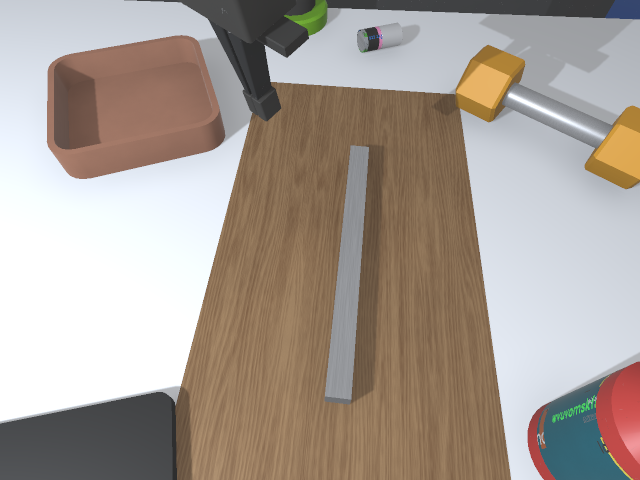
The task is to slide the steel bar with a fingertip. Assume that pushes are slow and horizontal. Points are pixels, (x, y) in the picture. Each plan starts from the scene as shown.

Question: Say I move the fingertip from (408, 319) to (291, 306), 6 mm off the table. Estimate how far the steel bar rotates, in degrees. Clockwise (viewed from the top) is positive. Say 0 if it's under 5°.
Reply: 27

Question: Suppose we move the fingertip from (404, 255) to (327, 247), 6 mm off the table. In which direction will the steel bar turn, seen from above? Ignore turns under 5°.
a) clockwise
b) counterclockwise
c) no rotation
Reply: b

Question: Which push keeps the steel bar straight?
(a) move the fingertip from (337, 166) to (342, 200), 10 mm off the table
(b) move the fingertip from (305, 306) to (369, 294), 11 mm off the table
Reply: (a)

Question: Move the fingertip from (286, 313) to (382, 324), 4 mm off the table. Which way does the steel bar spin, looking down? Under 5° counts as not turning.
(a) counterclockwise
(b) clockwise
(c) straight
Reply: a

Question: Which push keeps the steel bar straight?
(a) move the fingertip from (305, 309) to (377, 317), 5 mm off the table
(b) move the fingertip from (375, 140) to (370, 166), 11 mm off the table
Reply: (b)

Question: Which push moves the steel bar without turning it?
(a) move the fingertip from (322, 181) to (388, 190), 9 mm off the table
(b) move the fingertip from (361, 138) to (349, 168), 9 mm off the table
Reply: (b)
